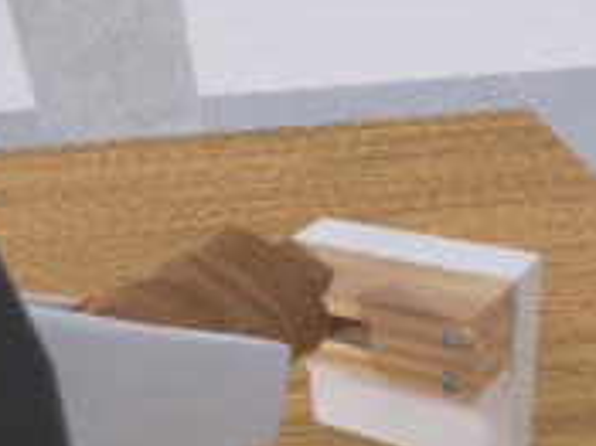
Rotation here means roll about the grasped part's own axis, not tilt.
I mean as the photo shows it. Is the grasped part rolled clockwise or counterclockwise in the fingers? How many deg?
26 deg clockwise
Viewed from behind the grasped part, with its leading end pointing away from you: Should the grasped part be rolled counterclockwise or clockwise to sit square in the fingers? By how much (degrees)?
26 deg counterclockwise
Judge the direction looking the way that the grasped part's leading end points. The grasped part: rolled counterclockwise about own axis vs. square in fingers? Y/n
no
